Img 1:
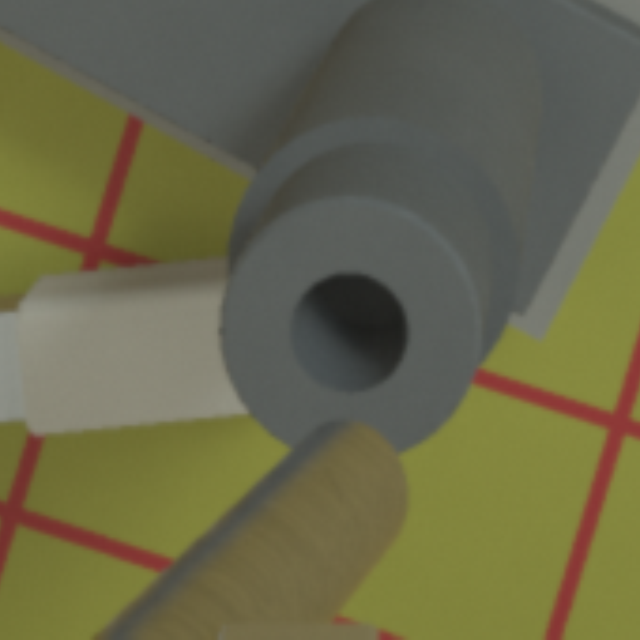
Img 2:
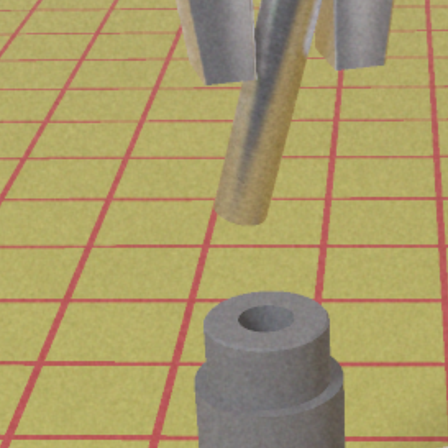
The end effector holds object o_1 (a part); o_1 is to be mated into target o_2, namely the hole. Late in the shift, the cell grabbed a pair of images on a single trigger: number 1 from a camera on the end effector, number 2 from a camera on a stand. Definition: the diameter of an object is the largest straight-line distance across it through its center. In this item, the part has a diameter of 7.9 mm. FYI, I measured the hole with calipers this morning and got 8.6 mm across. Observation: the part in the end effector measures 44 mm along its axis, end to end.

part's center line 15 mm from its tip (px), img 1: (230, 619)
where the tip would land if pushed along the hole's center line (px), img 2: (246, 321)
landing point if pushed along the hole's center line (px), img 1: (392, 334)
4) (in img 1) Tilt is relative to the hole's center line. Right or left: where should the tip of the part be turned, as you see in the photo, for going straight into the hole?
left
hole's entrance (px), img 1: (349, 332)
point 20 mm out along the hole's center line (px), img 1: (288, 508)
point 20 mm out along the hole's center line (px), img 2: (260, 196)
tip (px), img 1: (347, 491)
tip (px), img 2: (240, 211)
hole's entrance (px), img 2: (266, 318)
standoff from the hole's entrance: 18.1 mm
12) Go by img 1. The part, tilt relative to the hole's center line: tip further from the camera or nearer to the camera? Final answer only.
further
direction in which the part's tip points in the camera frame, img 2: [-0.24, 0.80, 0.55]
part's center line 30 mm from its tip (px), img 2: (286, 21)
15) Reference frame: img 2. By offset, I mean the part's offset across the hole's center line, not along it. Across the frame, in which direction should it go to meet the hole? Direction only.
right
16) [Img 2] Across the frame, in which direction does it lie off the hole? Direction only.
left
